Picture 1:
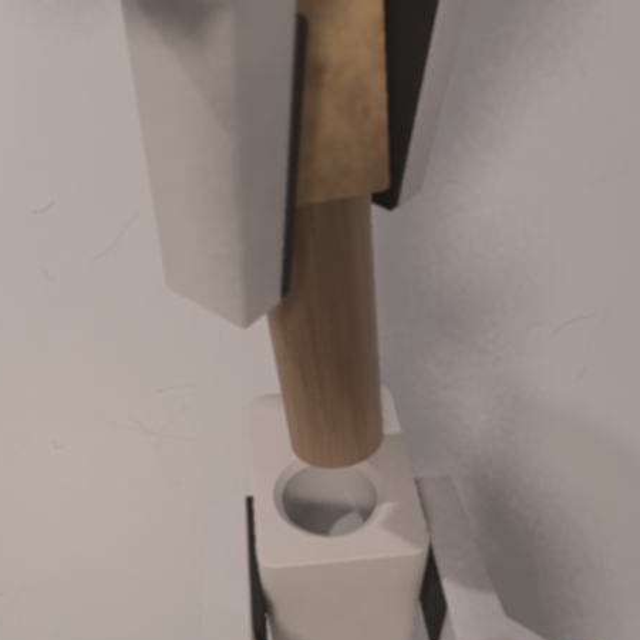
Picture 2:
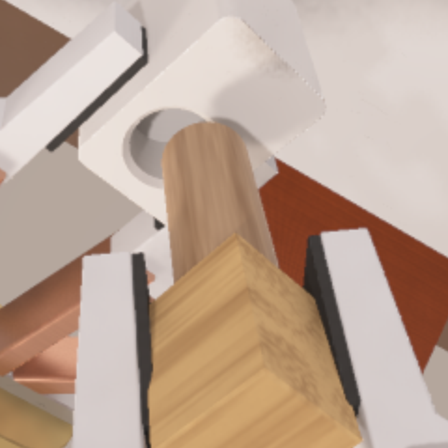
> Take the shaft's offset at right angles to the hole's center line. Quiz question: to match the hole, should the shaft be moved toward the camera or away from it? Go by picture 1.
Toward it
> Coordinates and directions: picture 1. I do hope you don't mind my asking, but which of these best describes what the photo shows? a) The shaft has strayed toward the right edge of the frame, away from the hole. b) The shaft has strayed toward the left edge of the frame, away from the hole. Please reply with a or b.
a
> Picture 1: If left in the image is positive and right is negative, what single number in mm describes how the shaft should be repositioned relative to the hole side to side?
+1.5 mm
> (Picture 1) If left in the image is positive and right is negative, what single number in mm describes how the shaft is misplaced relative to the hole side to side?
-1.5 mm
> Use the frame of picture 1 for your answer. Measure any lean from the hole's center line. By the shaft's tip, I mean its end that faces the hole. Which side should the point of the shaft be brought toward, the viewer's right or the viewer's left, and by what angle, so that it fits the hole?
The viewer's left, 5.1°
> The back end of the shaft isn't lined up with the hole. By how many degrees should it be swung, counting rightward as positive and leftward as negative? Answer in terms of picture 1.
+5.1°
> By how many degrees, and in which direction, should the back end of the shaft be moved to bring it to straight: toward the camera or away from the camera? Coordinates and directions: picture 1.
5.2°, toward the camera
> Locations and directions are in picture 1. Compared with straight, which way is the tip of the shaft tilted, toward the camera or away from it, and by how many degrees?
Toward the camera, 5.2°
